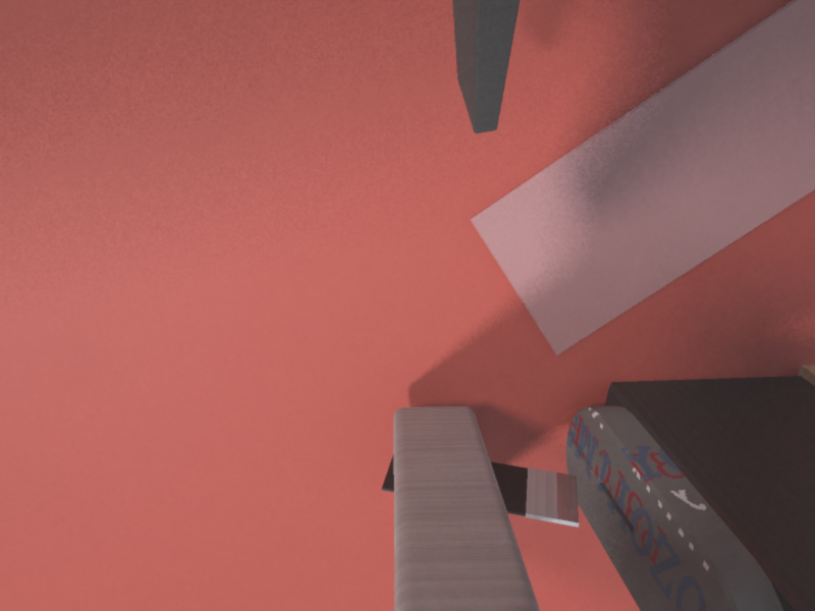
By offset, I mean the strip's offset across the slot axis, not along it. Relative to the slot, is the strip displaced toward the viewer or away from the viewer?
Away from the viewer
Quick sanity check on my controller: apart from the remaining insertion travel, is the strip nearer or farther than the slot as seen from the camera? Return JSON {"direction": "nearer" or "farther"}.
{"direction": "farther"}
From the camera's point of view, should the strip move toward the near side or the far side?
Toward the near side.
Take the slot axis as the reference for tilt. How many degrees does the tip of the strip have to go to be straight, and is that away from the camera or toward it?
16°, away from the camera
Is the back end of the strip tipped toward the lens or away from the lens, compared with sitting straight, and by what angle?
Away from the lens, 16°
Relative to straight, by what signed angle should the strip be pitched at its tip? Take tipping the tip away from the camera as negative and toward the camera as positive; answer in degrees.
-16°
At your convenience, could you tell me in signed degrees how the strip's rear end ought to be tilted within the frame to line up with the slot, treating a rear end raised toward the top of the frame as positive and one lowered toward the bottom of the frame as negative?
-14°
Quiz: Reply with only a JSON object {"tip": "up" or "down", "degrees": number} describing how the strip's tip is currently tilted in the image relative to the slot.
{"tip": "down", "degrees": 14}
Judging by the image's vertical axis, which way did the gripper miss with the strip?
Up
